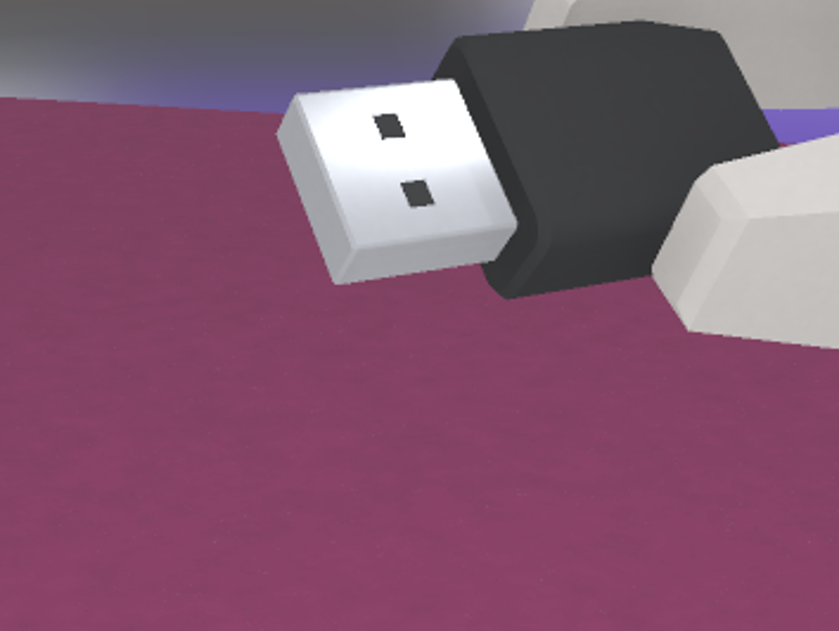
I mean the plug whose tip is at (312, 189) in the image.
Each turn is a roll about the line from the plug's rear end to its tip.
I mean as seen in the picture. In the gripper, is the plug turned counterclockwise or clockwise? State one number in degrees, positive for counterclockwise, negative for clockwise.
-12

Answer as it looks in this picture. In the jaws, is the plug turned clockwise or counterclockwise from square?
clockwise

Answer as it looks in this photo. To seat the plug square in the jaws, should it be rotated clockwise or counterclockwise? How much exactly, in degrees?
12° counterclockwise

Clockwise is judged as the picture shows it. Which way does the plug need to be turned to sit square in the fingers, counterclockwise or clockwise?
counterclockwise
